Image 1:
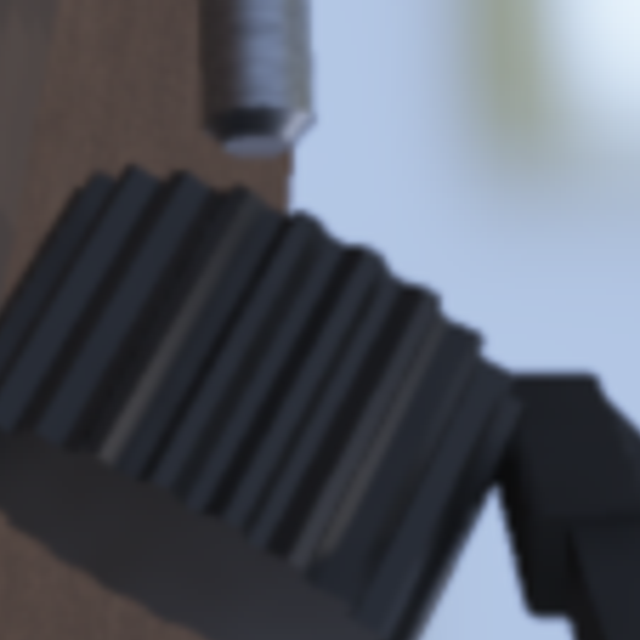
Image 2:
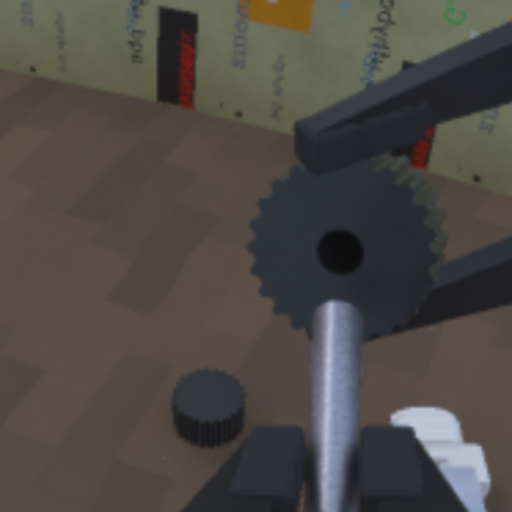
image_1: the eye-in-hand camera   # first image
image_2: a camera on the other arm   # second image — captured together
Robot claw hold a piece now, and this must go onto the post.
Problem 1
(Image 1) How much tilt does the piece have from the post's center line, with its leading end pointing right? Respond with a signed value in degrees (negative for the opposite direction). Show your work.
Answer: Leading end at (291, 322)
10 mm back along its center line: (224, 444)
If it were straight, that would be at (296, 466)
The difference has a component of 70.9 px left
At about 14.79 px/mm, that's 70.9 / 14.79 = 4.8 mm
Its tail end leans asin(4.8 / 10) = 29° that way, so its leading end points right
Answer: 29
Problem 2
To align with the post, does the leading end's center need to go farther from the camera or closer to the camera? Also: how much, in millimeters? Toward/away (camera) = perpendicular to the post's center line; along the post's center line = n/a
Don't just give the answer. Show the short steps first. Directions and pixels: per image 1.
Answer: Image 1: leading end at (291, 322), post at (259, 146)
Image 2: leading end at (340, 252), post at (337, 311)
Let g be the gap along the axis, d the offset away from image 1's camera, and s the offset to the right in image 1
s ≈ 1.7 mm
In image 1 it looks 12.2 mm out along the axis: 0.95 g + 0.3 d = 12.2
In image 2 it looks 0.1 mm across the axis (right is positive): -1.0 d - 0.05 s = 0.1
Solving: g = 12.9 mm, d = -0.2 mm
Answer: 0.2 mm farther
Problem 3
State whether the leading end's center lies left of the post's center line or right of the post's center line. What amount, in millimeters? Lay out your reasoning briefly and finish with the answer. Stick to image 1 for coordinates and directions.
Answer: Leading end at (291, 322), post at (259, 146)
Gap along the axis ≈ 12.9 mm
Pushed straight on, it lands at (283, 144)
Its miss has a component of 24.7 px right
Scale that way ≈ 14.11 px/mm
Offset = 24.7 / 14.11 = 1.8 mm
Answer: 1.8 mm right
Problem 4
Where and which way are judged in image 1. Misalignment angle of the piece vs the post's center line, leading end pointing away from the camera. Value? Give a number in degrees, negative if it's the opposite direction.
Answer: 12
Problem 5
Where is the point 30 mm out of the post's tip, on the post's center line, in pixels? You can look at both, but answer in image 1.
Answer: (275, 571)
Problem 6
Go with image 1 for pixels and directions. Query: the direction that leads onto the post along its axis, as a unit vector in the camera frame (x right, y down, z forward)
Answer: [-0.04, -0.97, 0.22]
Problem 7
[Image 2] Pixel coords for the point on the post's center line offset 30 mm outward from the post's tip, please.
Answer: (341, 199)
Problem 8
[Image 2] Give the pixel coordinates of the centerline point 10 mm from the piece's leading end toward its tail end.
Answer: (351, 240)
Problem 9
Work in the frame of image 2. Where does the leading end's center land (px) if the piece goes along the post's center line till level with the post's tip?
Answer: (338, 304)
